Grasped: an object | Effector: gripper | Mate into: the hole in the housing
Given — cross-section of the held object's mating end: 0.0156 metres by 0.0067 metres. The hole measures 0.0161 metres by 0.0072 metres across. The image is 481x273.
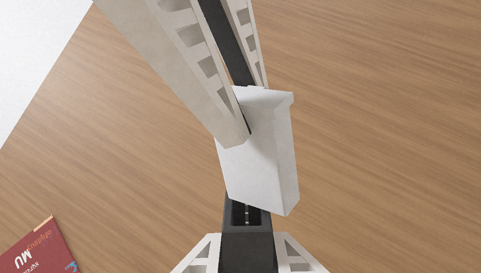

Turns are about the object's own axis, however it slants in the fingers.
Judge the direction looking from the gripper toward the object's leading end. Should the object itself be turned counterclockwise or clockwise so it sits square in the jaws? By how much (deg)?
Counterclockwise, 15°
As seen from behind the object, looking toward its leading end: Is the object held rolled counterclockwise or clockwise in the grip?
Clockwise
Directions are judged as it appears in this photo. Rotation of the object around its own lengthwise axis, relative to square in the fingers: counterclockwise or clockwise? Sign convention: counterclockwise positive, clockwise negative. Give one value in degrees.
-15
